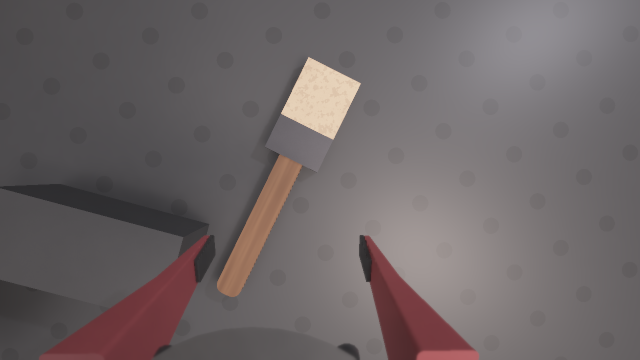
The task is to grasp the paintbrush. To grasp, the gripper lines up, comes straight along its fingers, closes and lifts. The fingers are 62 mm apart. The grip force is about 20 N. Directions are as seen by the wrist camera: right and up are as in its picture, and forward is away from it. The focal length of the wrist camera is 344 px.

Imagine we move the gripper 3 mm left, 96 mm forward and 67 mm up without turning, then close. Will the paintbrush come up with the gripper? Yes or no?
No
